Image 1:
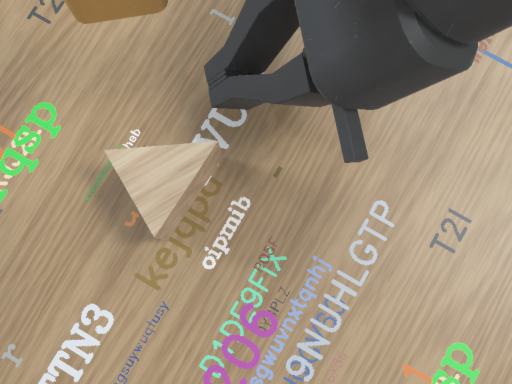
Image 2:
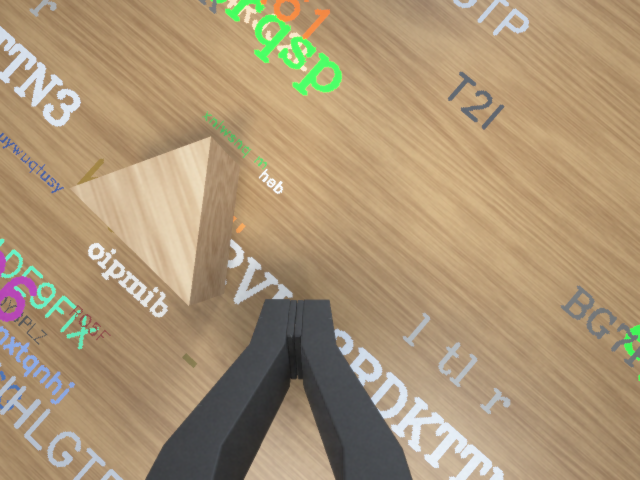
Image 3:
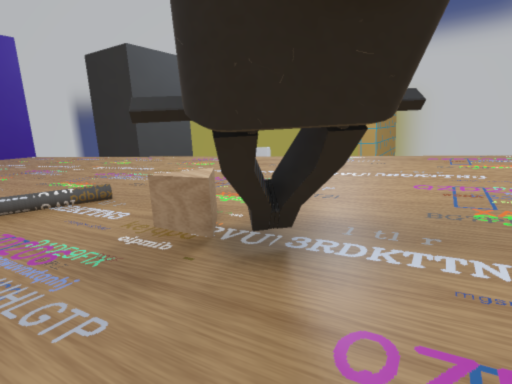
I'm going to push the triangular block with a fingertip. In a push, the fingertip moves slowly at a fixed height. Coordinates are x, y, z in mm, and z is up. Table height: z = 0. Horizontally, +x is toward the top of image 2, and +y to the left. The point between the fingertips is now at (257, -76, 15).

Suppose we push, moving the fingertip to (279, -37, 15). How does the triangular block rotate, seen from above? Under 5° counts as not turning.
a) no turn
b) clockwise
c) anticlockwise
b
